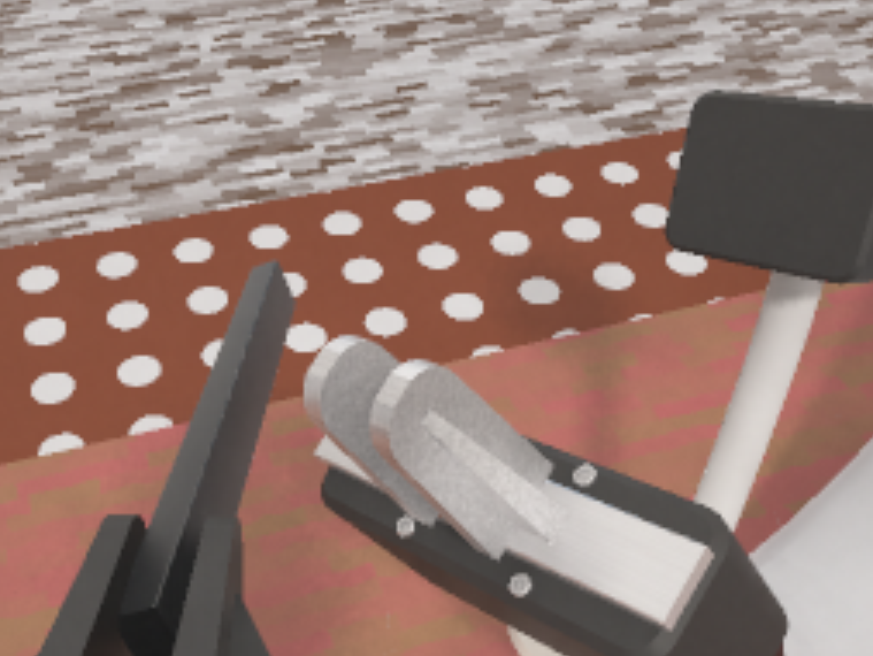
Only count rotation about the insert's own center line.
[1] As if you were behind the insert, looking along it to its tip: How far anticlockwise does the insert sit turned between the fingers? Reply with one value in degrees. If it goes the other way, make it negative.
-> 22
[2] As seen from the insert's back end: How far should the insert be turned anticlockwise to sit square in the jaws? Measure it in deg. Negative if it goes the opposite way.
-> -22
